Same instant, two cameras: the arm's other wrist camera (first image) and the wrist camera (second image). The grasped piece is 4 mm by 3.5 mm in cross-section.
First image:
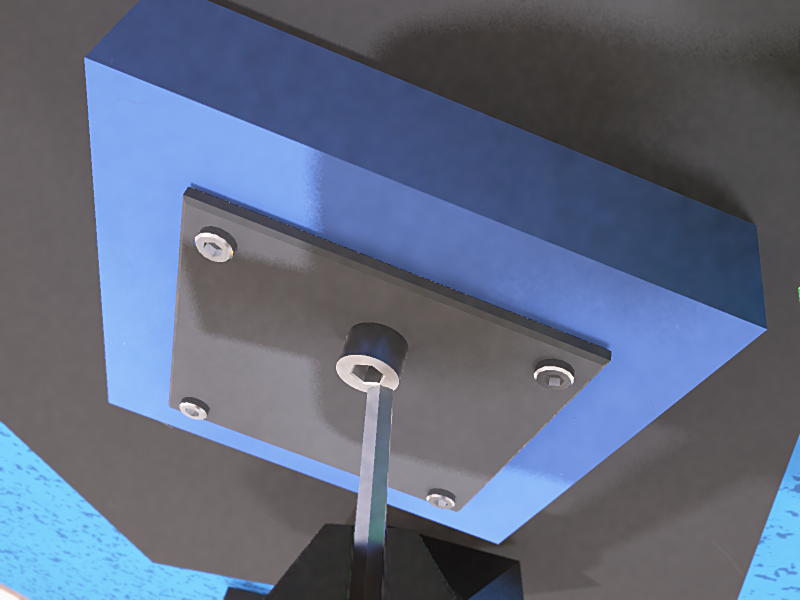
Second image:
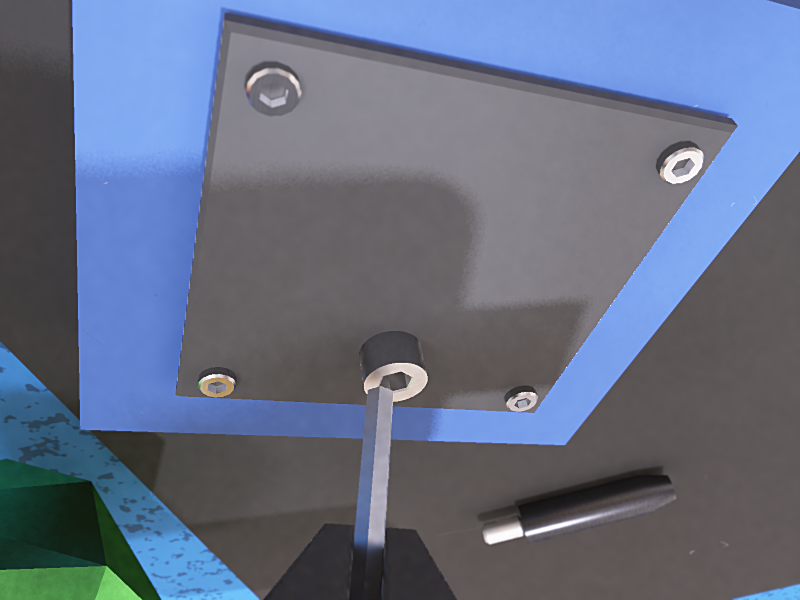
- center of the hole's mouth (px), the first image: (367, 374)
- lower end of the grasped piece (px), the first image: (380, 391)
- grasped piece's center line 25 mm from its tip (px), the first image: (367, 571)
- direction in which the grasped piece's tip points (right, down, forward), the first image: [0.04, -0.75, 0.66]
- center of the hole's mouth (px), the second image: (395, 382)
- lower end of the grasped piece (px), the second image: (380, 393)
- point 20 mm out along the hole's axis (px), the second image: (419, 512)
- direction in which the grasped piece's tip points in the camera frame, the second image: [0.04, -0.75, 0.66]
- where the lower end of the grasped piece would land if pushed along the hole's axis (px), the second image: (378, 382)
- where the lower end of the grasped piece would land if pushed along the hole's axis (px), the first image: (384, 380)
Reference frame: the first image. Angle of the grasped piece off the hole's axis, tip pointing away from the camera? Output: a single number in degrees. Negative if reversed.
3.5
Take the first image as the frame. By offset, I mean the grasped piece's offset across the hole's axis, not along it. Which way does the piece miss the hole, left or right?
right
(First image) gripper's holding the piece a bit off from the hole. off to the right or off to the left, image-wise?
to the right
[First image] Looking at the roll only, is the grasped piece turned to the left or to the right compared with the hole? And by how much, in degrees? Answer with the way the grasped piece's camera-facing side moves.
left, 18.3 degrees
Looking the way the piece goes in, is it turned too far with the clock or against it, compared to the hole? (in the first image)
Against it
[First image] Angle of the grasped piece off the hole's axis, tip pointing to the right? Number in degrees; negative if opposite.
-10.7
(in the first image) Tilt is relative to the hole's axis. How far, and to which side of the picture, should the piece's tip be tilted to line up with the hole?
10.7° to the right
